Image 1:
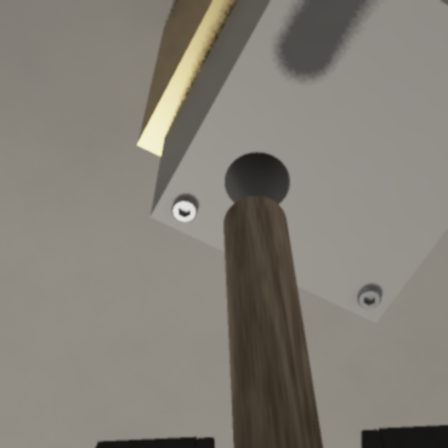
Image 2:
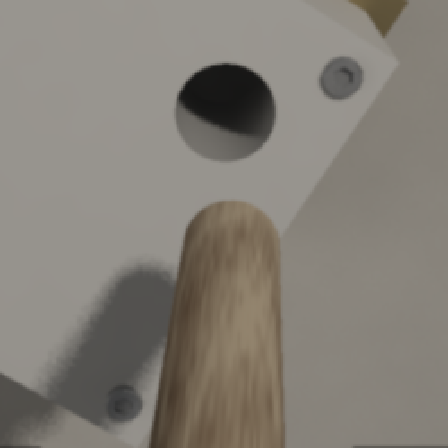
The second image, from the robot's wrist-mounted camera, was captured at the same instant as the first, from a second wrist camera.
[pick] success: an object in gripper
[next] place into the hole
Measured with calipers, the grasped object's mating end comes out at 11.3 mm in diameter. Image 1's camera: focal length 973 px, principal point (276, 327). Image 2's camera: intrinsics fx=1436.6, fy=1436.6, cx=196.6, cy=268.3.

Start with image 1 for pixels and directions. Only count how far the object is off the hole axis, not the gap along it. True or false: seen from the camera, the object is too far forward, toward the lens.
True

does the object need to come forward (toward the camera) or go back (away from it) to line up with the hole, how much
back, 8.1 mm

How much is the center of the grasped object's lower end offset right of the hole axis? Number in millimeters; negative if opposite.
-0.5

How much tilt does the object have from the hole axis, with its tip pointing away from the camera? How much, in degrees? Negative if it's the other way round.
1

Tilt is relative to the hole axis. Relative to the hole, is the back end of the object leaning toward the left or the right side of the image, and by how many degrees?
Toward the right side, 3 degrees

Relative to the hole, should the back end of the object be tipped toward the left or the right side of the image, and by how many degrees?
Toward the left side, 3 degrees
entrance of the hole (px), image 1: (257, 182)
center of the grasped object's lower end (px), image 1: (255, 224)
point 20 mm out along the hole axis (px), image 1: (257, 229)
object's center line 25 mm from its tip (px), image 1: (263, 301)
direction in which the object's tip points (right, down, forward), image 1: [-0.07, -0.57, 0.82]
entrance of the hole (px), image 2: (225, 113)
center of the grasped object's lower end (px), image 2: (231, 246)
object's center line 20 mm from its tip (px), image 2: (226, 310)
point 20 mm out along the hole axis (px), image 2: (228, 151)
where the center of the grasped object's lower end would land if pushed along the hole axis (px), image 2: (226, 170)
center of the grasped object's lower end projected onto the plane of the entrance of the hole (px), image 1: (254, 146)
